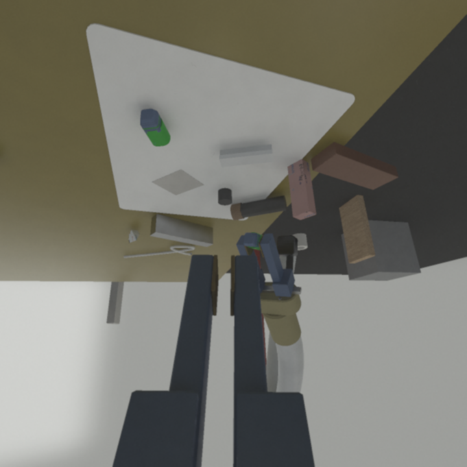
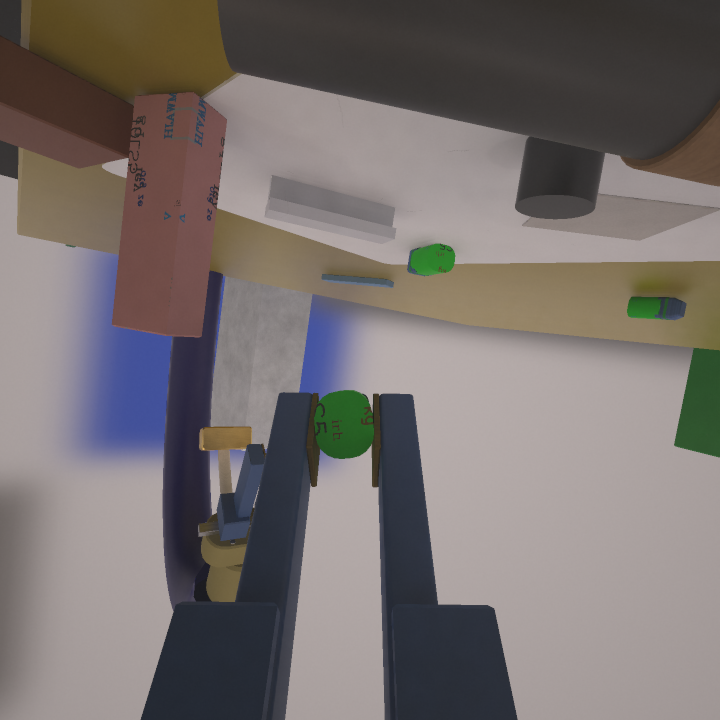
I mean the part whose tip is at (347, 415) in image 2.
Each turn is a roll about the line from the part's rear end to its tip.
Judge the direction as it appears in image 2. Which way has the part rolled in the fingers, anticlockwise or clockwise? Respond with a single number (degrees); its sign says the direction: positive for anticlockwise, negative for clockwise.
6
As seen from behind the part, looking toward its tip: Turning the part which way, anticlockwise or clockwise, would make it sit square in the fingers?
clockwise
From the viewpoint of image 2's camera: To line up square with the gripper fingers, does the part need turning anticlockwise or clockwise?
clockwise
